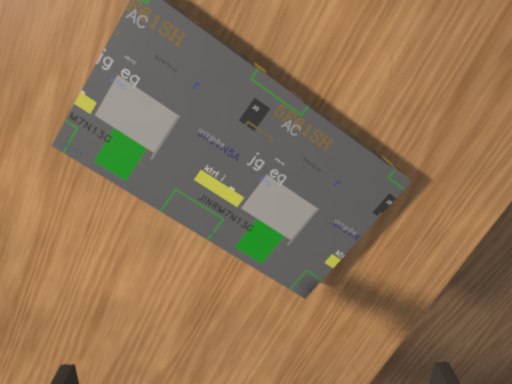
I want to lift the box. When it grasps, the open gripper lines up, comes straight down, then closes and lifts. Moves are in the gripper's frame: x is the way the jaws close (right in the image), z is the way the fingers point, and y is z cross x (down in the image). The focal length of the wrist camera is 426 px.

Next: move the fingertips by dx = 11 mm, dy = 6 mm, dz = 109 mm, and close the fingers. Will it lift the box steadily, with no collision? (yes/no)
no

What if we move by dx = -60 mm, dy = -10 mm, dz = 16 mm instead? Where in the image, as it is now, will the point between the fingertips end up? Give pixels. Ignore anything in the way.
(79, 325)

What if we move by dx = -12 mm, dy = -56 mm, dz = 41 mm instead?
(219, 172)

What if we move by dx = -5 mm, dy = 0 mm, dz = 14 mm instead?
(240, 351)

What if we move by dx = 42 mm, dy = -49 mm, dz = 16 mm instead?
(388, 220)

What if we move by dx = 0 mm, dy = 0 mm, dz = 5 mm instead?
(254, 369)
